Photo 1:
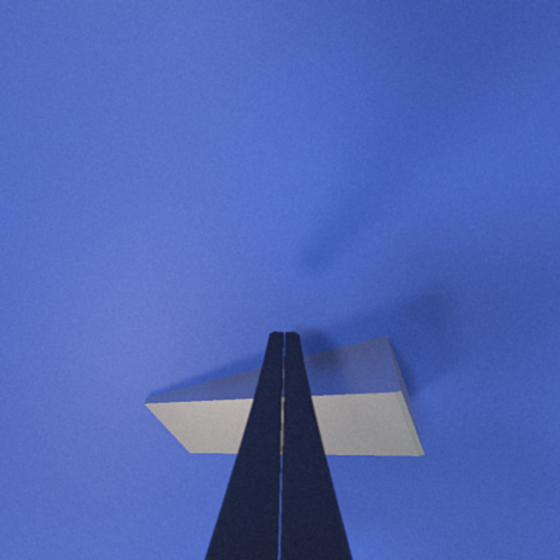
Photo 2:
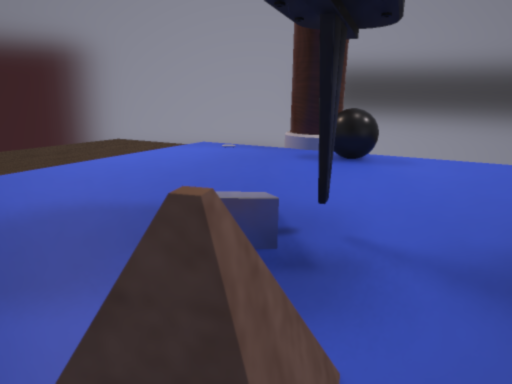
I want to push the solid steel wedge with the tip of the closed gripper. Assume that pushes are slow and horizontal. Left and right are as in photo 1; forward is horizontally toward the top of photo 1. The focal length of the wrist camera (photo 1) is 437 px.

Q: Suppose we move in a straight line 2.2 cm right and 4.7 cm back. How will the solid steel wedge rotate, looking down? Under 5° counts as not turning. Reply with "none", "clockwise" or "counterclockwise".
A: clockwise

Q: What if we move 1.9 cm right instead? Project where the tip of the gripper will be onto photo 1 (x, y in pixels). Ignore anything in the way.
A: [348, 336]

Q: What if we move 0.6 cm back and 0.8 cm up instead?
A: [283, 369]

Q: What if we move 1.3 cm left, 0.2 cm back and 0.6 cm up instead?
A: [239, 355]
